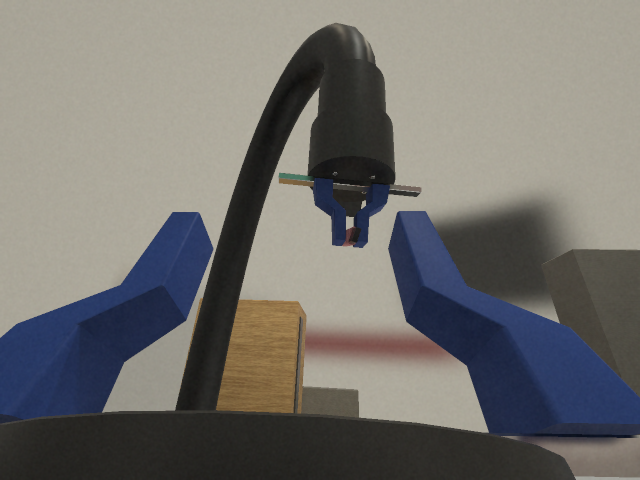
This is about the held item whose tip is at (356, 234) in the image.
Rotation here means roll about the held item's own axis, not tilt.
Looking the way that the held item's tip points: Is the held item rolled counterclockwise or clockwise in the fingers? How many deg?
counterclockwise, 16 degrees

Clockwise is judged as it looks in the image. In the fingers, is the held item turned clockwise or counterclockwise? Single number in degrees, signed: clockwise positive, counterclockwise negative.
16
